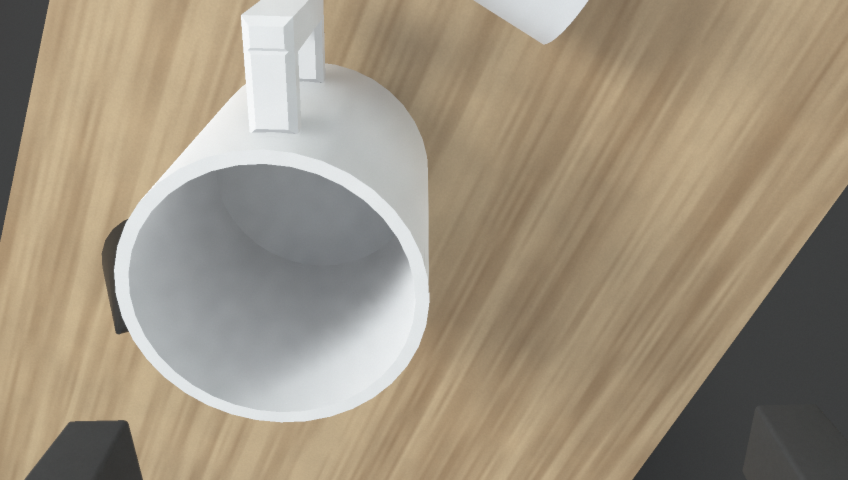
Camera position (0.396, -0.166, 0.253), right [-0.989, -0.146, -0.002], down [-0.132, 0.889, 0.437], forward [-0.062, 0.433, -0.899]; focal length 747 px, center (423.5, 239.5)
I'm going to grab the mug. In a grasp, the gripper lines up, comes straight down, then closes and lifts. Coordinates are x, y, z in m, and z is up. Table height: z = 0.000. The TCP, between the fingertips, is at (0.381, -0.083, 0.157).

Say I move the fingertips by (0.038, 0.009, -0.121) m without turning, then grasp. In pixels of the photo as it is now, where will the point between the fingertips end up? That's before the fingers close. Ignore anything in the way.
(310, 190)

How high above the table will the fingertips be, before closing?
0.036 m

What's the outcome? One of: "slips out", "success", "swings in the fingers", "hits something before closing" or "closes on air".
success

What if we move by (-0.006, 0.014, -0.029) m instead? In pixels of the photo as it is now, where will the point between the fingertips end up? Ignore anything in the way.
(456, 405)

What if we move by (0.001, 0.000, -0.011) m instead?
(436, 406)

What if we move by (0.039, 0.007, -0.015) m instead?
(223, 395)

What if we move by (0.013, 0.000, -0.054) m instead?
(379, 277)
